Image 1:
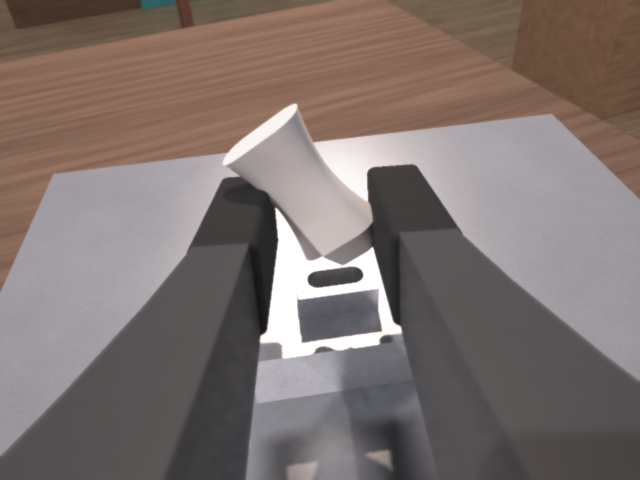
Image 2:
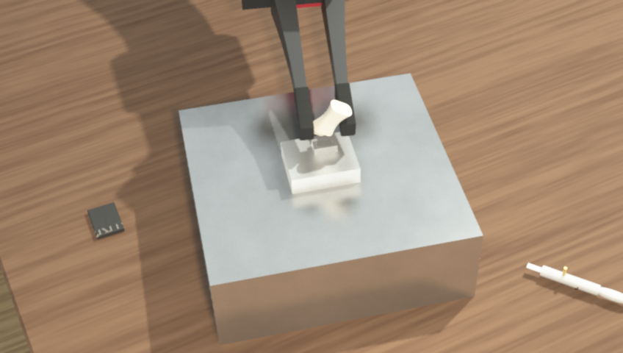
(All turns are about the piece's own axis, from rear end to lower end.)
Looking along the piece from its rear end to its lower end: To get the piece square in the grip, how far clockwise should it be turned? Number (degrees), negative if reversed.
-3.1
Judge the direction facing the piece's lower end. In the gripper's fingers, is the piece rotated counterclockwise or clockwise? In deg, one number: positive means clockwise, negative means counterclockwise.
-3.1
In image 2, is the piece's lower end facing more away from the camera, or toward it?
away
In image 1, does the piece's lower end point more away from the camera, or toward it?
away
